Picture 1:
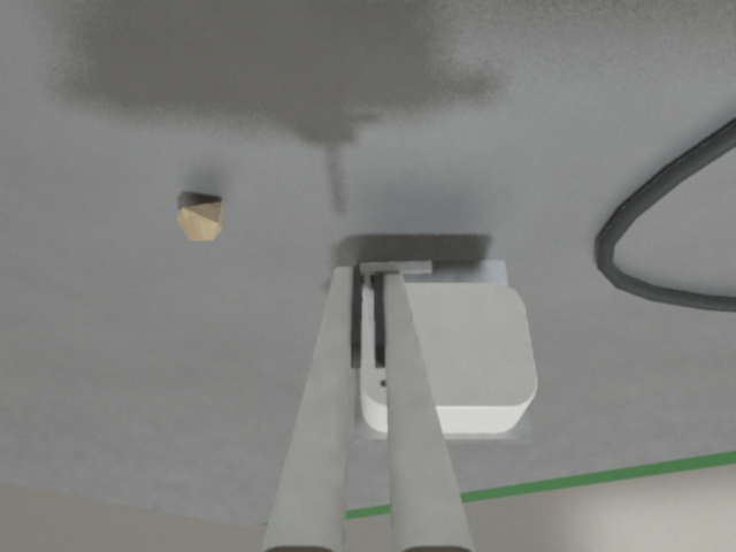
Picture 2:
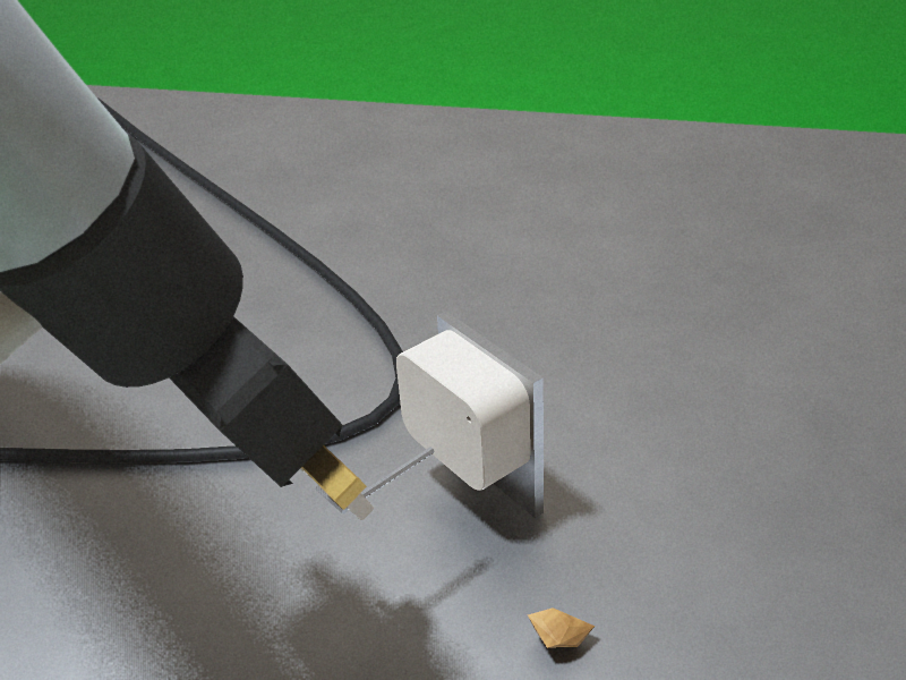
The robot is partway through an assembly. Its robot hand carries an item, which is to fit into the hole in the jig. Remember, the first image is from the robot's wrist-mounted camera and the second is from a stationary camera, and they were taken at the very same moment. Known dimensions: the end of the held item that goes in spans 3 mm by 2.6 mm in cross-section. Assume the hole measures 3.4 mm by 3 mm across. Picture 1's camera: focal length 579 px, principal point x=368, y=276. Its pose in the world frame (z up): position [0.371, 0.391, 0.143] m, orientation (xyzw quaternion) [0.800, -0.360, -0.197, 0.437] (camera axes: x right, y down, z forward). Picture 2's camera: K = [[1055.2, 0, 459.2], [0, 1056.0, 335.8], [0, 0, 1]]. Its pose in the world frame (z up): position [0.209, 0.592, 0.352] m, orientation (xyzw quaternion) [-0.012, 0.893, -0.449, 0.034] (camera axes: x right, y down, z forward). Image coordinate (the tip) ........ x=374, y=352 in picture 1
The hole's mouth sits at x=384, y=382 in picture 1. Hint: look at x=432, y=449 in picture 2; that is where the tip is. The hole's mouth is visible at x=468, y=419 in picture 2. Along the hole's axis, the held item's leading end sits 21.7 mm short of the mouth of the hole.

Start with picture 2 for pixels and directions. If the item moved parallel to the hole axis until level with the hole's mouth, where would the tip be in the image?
x=474, y=425

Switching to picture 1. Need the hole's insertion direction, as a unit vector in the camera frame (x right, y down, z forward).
[0.00, 0.54, 0.84]

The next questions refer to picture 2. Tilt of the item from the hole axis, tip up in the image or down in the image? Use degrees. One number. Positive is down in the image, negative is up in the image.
-3

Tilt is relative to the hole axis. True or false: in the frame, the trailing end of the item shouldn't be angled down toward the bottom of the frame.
True

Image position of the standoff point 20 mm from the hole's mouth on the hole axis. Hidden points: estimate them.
x=430, y=441

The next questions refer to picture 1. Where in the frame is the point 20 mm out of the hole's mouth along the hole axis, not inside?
x=385, y=357

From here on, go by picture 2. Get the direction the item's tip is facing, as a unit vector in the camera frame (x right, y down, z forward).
[0.75, -0.45, 0.49]

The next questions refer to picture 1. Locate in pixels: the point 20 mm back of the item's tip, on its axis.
x=371, y=319

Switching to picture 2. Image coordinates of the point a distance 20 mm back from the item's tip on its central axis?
x=393, y=475

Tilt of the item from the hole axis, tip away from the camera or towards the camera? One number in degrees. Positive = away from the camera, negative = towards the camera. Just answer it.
1

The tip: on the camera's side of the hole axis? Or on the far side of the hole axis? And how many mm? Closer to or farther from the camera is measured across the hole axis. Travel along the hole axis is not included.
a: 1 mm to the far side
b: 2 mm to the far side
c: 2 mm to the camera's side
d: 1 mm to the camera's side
c

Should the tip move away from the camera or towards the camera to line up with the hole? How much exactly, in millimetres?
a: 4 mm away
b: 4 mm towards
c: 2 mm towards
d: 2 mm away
d

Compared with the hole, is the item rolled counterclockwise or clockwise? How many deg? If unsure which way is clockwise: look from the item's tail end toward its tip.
Can't tell exactly from this view: somewhere between 18° clockwise and 14° counterclockwise. I'd look again from closer, or from another side.

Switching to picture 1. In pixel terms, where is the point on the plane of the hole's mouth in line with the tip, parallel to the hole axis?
x=373, y=379
